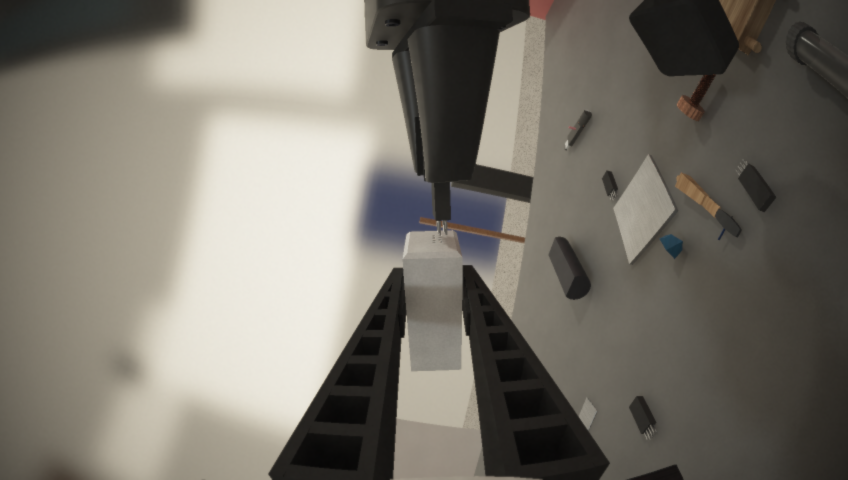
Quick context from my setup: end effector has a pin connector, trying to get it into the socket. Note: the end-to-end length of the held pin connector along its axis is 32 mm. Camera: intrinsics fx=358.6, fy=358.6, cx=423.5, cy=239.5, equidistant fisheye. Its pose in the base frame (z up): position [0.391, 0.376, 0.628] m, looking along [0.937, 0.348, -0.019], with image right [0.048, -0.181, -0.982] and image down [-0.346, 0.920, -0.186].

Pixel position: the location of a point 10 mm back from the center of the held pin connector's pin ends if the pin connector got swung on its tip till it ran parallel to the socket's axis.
[441, 208]
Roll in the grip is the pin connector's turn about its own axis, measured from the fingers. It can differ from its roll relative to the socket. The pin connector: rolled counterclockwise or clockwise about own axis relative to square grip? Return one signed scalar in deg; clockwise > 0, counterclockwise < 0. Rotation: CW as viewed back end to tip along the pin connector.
7
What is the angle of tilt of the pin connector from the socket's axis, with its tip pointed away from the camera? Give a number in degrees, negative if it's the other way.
-3
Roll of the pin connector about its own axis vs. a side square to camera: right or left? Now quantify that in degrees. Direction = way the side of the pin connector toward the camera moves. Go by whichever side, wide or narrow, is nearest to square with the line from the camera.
right, 7°
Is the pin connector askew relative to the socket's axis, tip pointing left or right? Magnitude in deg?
0°
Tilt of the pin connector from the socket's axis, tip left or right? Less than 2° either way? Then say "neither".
neither
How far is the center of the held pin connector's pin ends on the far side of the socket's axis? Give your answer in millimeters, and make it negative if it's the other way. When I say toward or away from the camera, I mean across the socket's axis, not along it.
-0.1
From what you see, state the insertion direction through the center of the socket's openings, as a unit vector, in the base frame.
[0.00, 0.97, -0.22]
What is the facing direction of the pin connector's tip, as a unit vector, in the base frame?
[-0.05, 0.97, -0.23]
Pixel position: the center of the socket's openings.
[437, 238]
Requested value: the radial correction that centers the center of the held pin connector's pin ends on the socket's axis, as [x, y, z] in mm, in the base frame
[0.1, 0.5, 2.1]
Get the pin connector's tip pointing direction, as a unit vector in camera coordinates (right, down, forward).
[0.05, 0.95, 0.29]
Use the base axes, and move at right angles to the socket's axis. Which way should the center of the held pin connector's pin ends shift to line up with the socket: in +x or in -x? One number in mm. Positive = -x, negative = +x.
-0.1
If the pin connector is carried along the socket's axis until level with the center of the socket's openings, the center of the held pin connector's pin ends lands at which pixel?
[442, 238]
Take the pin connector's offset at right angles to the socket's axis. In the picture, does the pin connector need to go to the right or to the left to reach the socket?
It needs to go to the left.
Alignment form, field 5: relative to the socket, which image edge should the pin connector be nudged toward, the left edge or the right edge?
Left edge
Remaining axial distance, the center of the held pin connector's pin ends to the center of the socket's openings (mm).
2.7 mm
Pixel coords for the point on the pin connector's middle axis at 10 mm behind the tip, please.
[441, 208]
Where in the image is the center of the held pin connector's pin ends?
[442, 232]
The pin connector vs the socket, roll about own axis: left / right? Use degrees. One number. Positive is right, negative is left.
5
